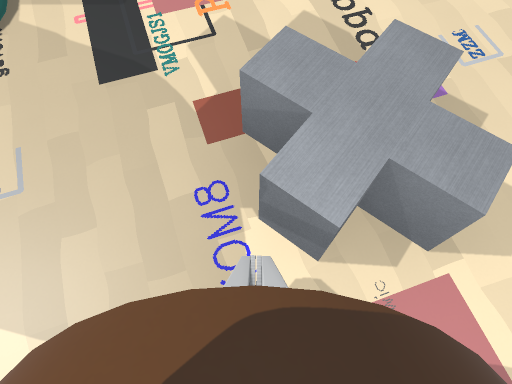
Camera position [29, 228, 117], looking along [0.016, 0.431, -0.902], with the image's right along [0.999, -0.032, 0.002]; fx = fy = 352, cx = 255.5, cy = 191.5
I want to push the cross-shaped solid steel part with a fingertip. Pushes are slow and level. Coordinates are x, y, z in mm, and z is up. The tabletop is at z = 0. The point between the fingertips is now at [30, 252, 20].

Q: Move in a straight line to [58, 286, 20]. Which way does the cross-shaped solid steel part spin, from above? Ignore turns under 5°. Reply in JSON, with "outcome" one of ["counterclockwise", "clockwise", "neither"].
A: {"outcome": "neither"}
